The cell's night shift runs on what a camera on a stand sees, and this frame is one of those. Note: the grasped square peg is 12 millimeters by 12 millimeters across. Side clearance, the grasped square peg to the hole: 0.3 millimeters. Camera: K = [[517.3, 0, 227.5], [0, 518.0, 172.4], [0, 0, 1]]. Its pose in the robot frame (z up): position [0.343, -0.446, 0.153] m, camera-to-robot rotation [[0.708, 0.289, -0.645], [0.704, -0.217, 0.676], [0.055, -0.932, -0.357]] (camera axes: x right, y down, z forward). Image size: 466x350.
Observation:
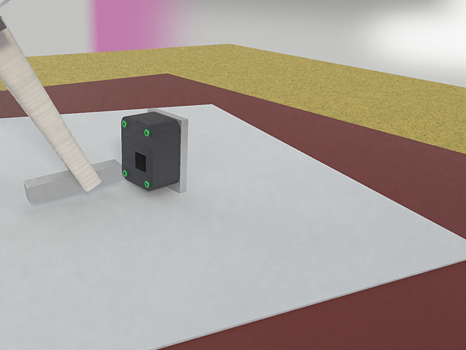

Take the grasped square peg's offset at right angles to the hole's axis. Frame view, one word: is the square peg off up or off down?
down
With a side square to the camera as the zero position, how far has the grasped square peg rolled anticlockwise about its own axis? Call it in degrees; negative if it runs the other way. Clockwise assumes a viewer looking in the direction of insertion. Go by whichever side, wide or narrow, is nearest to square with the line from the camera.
-26
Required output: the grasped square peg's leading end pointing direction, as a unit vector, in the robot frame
[0.21, 0.97, 0.09]
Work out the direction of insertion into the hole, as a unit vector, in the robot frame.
[0.00, 1.00, 0.00]
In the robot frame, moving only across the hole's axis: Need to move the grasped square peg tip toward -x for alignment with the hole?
no
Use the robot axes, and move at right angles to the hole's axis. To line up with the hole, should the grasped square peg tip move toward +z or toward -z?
+z
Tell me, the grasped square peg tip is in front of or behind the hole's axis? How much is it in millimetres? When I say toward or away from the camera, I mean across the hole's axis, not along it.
4.7 mm behind
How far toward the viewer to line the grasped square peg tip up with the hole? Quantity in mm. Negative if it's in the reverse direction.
4.7
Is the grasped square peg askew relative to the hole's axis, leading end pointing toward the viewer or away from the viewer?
toward
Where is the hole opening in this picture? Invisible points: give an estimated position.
(140, 162)
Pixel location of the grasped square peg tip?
(119, 169)
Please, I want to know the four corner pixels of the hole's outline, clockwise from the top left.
(135, 151), (145, 156), (145, 172), (135, 167)
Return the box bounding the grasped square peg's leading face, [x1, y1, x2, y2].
[115, 159, 123, 179]
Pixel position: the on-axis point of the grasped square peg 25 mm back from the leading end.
(84, 178)
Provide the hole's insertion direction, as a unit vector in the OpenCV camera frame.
[0.70, -0.22, 0.68]
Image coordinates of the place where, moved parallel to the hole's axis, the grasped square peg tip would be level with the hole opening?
(137, 165)
